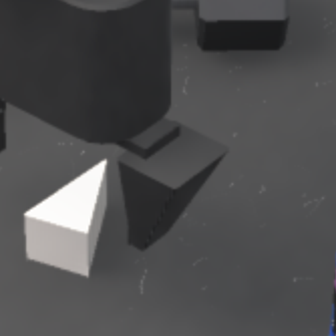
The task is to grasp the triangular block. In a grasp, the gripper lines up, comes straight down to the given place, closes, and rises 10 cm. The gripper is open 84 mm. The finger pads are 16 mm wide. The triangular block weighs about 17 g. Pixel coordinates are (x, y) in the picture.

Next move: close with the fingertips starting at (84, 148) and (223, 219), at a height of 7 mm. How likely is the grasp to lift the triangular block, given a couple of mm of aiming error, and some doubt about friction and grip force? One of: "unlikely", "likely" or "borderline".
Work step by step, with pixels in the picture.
Way in: clear.
Between the pads: nothing. They close 10 mm to the side of it.
Answer: unlikely
